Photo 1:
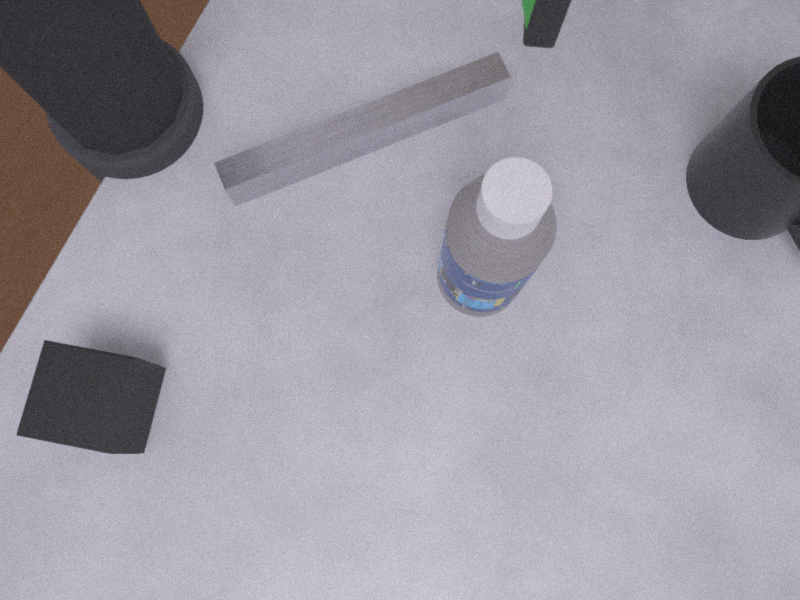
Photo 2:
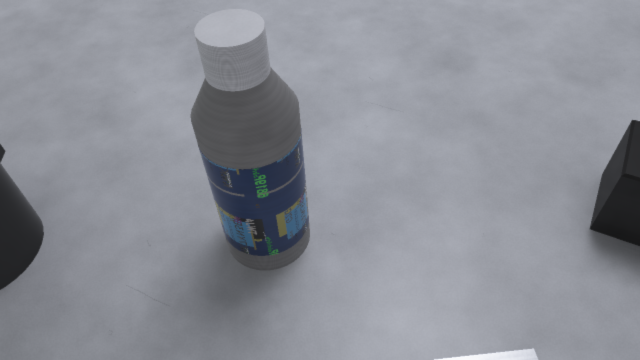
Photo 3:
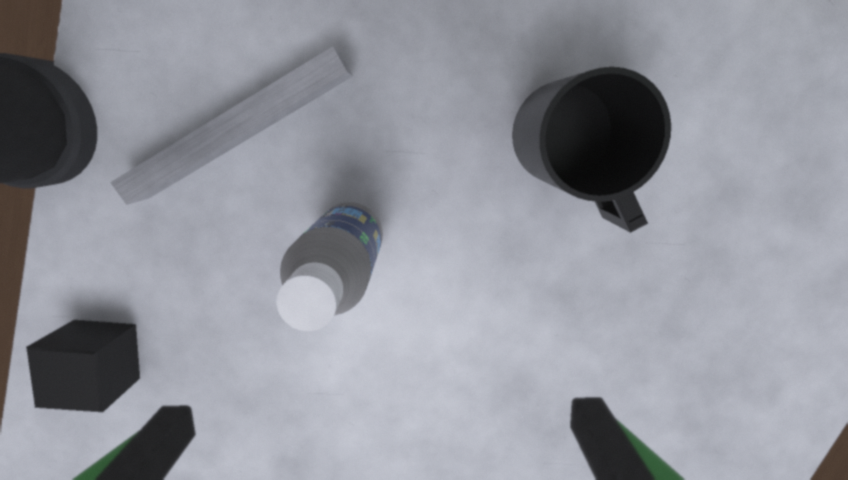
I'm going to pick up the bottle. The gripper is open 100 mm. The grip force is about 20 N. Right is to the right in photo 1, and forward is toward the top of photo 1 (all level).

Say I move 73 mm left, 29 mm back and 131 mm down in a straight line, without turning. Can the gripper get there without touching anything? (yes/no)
yes
